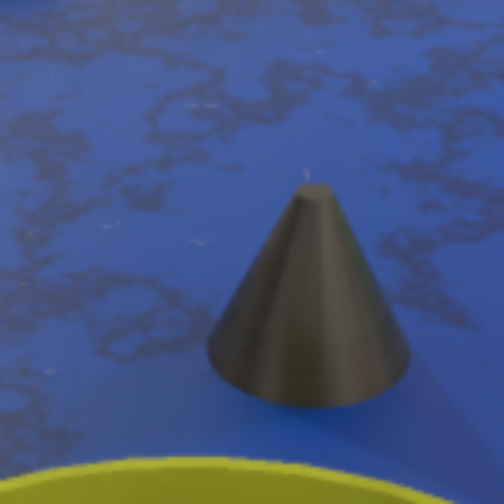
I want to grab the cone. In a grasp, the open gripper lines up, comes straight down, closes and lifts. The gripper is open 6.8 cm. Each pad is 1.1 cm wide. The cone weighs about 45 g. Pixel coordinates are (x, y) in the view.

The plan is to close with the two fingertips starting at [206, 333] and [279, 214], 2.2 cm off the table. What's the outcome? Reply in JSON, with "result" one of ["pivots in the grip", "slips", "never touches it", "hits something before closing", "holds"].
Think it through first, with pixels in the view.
Way in: clear.
The fingers overlap it by 1.0 cm from their tips.
They meet a corner or a slope.
That's too steep for friction to hold.
Answer: {"result": "slips"}
